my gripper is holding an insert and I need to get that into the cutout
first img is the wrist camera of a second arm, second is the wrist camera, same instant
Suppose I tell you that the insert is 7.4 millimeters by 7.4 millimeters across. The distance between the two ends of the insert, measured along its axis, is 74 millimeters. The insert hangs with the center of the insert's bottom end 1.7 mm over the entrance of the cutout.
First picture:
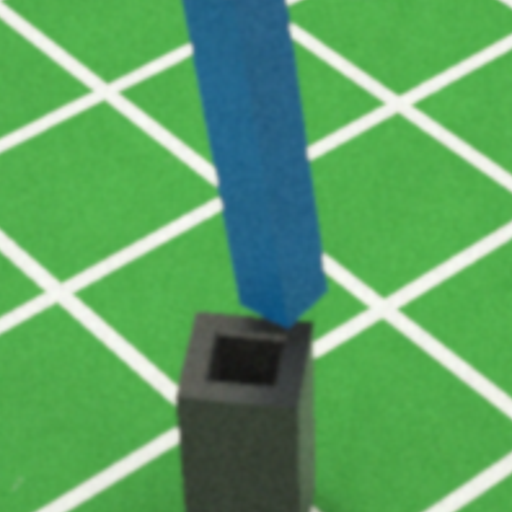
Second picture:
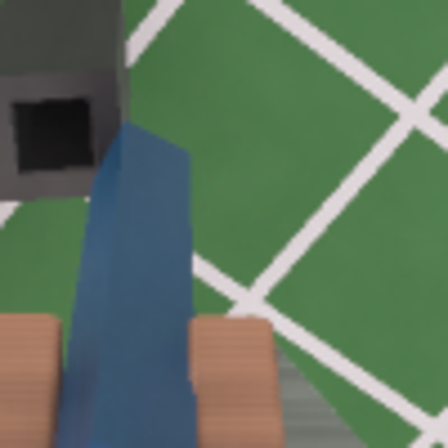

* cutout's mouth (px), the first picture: (245, 358)
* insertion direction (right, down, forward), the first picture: [0.01, 0.64, 0.77]
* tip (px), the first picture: (283, 298)
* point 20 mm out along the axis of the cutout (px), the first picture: (240, 226)
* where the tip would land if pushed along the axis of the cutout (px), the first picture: (284, 308)
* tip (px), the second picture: (140, 166)
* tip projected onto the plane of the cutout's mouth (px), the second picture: (141, 159)
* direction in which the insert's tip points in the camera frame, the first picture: [0.11, 0.64, 0.76]
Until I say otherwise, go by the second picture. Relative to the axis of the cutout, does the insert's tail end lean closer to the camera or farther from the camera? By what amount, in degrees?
closer, 6°
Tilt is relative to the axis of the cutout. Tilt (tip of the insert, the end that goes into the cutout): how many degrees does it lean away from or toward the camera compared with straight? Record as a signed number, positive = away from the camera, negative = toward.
6°
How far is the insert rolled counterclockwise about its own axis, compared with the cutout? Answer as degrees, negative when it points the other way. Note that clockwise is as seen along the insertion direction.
-31
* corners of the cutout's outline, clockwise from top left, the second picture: (13, 105), (87, 99), (94, 168), (21, 173)
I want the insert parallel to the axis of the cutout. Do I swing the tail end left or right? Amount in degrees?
right, 1°
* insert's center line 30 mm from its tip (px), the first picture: (249, 88)
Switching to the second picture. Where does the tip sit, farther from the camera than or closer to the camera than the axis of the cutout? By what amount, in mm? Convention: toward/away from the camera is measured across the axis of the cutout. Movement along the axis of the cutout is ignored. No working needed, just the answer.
farther, 2 mm
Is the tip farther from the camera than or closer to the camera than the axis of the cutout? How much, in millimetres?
farther, 2 mm
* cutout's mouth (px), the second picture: (54, 137)
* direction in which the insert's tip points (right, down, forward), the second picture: [0.02, -0.28, 0.96]
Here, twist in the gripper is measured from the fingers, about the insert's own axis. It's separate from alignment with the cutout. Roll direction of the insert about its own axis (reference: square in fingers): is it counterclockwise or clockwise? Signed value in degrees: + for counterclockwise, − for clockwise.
-26
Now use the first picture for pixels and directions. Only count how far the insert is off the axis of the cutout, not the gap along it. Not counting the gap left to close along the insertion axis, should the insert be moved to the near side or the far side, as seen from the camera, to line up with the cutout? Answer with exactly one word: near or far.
near
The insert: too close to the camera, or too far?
Too far
